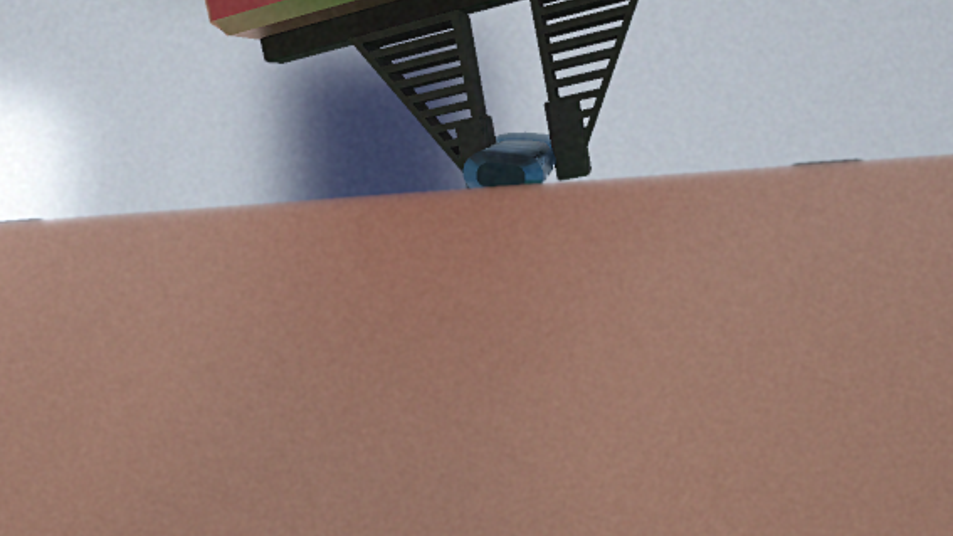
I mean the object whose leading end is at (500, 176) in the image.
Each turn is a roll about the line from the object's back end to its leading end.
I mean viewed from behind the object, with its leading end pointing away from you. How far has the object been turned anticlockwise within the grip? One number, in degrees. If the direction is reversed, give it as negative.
19
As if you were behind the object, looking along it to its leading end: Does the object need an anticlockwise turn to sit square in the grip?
No
